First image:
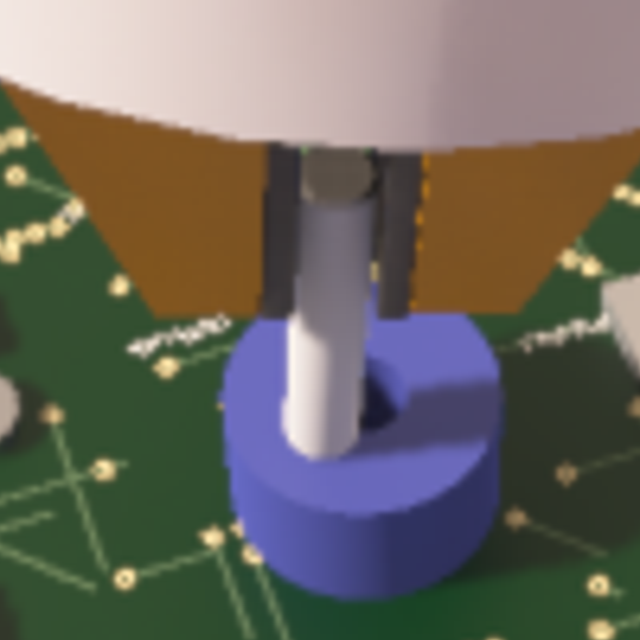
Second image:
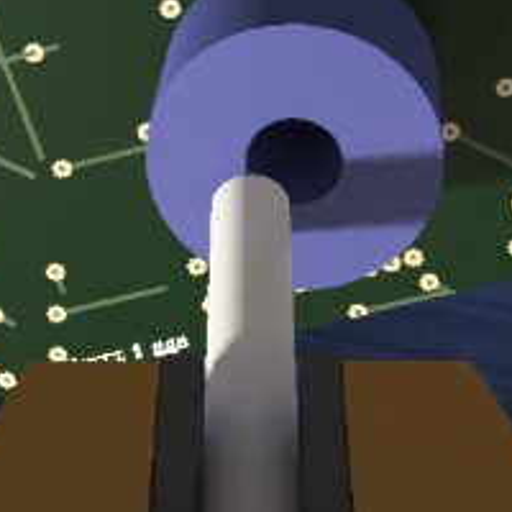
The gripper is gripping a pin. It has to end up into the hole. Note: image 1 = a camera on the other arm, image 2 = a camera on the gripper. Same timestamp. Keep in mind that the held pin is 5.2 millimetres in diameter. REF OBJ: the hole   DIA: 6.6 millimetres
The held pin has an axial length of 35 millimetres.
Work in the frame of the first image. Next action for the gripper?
Tilt the pin's tail end 3.4° left and 4.7° farther from the camera, pivoting on its tip. Move the pin 3 mm right and 3 mm farther from the camera. Then guide it straight in.
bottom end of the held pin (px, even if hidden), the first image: [321, 429]
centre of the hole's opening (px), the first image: [361, 394]
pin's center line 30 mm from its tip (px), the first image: [335, 211]
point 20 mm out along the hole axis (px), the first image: [353, 233]
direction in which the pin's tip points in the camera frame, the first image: [0.02, 0.49, 0.87]
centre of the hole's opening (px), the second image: [294, 162]
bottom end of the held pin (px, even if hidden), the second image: [250, 203]
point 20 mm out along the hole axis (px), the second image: [280, 328]
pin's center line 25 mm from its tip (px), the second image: [250, 460]
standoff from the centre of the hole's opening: 0 mm
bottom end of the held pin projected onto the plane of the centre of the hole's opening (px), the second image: [251, 201]
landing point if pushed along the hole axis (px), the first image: [322, 431]
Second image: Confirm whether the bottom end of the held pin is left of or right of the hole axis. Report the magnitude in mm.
left, 3 mm
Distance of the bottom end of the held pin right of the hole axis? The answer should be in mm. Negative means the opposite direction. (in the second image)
-3
